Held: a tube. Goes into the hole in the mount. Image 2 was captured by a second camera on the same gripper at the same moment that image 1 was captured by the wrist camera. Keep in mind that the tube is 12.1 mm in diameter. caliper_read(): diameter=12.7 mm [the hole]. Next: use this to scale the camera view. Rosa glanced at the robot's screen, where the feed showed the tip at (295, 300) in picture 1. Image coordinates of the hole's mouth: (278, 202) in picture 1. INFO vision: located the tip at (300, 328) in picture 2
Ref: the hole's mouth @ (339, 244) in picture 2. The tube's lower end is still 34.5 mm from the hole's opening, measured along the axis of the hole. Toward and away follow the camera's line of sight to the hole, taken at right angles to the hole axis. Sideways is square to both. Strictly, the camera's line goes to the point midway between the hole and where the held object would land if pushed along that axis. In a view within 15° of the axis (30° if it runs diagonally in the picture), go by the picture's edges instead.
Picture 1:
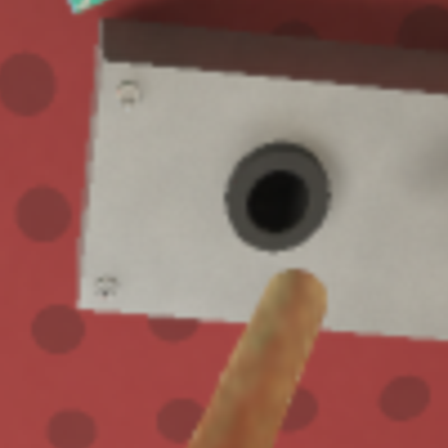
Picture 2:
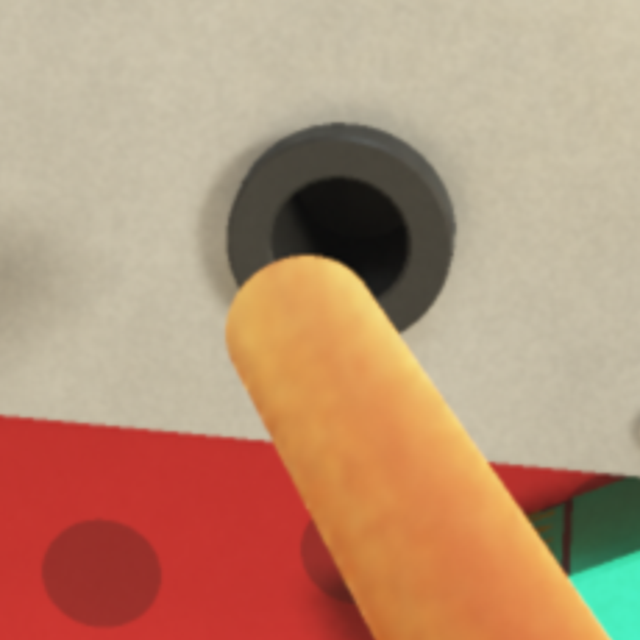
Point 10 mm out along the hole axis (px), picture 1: (284, 222)
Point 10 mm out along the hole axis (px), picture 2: (328, 280)
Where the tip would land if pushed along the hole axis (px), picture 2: (343, 197)
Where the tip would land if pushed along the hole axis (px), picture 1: (274, 225)
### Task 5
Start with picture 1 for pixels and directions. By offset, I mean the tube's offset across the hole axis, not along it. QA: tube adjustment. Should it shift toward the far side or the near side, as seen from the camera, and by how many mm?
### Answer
Near side, 4.1 mm
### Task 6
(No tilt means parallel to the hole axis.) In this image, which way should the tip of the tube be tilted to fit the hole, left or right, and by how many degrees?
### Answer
Left, 17 degrees
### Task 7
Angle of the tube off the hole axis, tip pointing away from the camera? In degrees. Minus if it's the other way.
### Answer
7
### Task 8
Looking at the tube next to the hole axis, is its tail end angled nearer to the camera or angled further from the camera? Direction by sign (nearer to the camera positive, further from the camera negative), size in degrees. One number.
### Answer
7
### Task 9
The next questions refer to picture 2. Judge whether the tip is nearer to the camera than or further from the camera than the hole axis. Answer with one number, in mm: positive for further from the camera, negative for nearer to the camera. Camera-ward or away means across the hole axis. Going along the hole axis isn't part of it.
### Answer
-4.5
